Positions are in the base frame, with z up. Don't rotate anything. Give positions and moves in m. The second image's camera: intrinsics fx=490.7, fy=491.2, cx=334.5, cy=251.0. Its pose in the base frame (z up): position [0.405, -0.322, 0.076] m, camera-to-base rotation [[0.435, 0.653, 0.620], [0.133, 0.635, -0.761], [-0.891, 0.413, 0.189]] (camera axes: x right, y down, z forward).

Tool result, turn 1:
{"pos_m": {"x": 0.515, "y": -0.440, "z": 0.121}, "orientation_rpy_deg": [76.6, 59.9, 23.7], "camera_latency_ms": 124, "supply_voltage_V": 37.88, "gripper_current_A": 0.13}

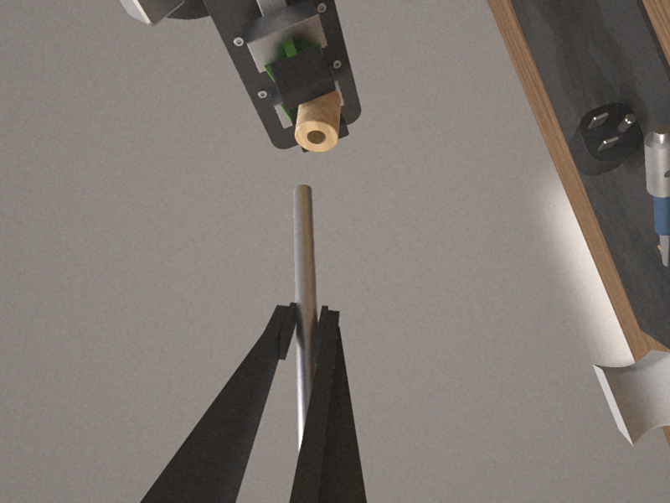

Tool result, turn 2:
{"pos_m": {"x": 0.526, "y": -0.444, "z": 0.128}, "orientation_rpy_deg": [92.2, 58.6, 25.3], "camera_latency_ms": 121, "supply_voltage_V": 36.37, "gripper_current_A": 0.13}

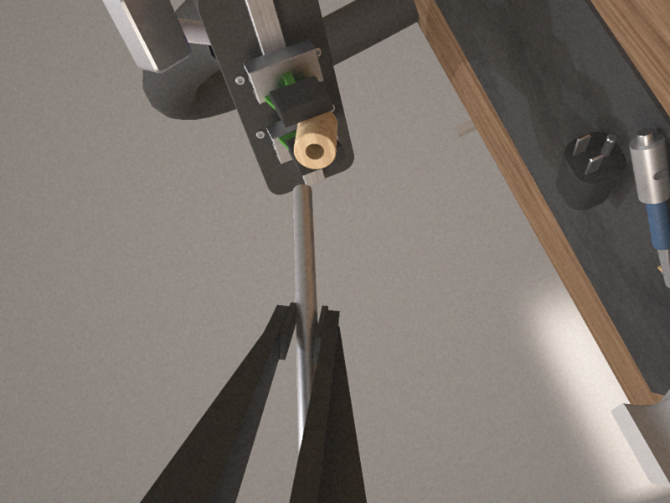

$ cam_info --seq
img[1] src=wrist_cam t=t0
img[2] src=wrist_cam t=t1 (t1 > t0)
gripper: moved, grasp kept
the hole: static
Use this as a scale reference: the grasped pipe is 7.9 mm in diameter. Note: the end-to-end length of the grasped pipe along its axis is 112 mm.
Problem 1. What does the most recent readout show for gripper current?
0.13 A
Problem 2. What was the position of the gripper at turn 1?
{"x": 0.515, "y": -0.440, "z": 0.121}
